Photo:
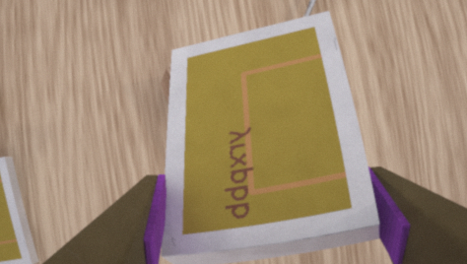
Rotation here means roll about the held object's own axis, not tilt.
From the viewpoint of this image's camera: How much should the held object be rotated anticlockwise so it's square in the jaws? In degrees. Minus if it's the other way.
-18.3
